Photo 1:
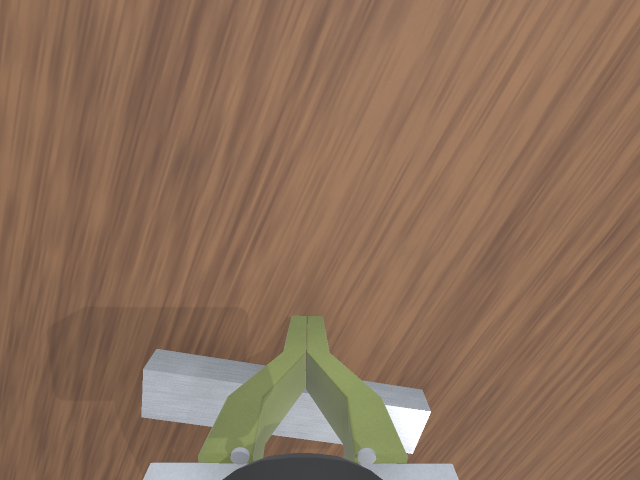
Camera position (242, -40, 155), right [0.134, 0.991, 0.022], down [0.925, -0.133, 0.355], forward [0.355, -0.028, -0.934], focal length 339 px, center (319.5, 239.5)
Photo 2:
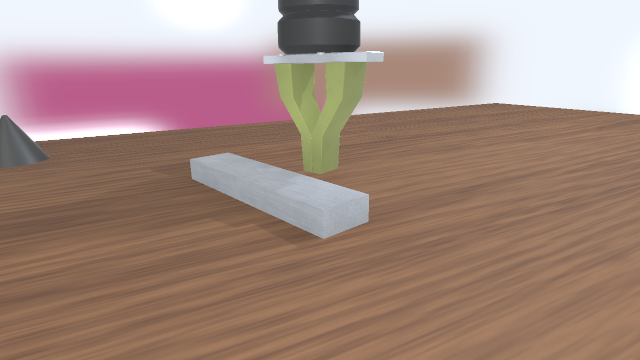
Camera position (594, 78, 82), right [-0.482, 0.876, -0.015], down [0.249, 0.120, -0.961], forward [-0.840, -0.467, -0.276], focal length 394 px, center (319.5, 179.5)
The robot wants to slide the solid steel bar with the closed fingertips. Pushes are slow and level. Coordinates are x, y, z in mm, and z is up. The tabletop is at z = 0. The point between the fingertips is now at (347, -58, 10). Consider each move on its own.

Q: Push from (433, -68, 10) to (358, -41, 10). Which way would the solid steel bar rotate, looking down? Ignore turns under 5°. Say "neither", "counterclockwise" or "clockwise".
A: counterclockwise

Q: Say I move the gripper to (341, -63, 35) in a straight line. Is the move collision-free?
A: Yes

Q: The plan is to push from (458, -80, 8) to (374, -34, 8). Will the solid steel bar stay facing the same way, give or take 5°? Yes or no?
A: No

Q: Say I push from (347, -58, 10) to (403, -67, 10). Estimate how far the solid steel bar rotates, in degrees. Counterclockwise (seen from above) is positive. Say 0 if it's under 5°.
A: -11

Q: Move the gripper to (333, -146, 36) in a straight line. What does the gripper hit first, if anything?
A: Nothing

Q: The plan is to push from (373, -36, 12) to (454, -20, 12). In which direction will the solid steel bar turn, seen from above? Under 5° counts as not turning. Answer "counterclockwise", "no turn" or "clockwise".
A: clockwise

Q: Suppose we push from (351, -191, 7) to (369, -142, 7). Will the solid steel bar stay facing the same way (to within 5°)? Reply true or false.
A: true

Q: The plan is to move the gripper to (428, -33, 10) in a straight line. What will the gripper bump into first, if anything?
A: The solid steel bar

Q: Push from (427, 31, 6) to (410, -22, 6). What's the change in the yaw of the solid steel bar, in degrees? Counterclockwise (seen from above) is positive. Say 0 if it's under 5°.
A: 0

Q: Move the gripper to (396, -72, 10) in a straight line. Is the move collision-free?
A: No

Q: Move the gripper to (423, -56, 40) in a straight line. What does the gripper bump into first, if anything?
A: Nothing

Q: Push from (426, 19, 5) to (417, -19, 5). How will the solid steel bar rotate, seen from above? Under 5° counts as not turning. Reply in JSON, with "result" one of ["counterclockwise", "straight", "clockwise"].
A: {"result": "straight"}

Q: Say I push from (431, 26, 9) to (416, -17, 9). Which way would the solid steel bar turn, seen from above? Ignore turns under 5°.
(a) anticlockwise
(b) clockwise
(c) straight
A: c

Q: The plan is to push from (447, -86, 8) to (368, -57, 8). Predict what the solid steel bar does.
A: It slides, and turns counterclockwise by about 25° (seen from above).

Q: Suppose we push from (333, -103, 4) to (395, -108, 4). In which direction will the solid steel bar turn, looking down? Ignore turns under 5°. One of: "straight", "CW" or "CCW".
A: CCW

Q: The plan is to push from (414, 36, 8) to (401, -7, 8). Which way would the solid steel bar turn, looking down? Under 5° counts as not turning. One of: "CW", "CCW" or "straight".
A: straight
